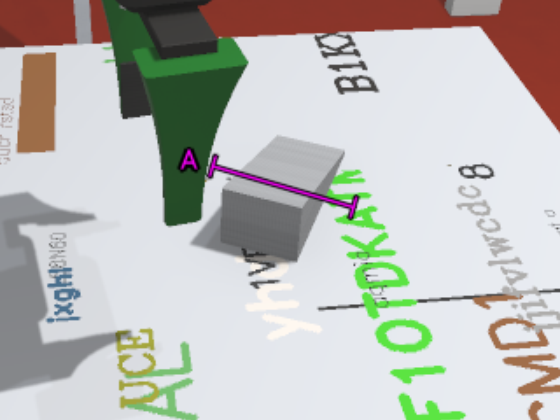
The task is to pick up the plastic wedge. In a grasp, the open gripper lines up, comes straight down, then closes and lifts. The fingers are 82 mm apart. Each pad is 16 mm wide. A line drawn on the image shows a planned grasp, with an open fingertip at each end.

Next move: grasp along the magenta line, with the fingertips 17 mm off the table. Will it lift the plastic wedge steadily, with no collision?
Yes.
